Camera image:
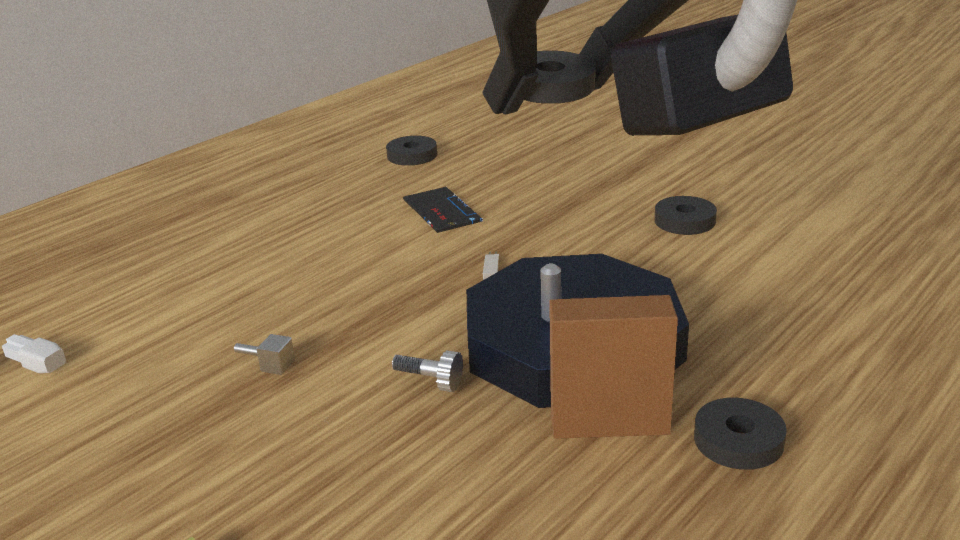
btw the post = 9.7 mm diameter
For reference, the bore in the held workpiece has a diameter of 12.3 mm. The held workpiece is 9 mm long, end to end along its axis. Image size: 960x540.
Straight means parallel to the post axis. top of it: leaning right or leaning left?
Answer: right
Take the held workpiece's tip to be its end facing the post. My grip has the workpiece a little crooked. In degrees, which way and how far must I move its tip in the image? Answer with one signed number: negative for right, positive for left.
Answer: -2°
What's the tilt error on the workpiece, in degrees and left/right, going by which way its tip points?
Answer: 2° left
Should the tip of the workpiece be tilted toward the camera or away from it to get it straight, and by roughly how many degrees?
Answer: Toward the camera, 4°
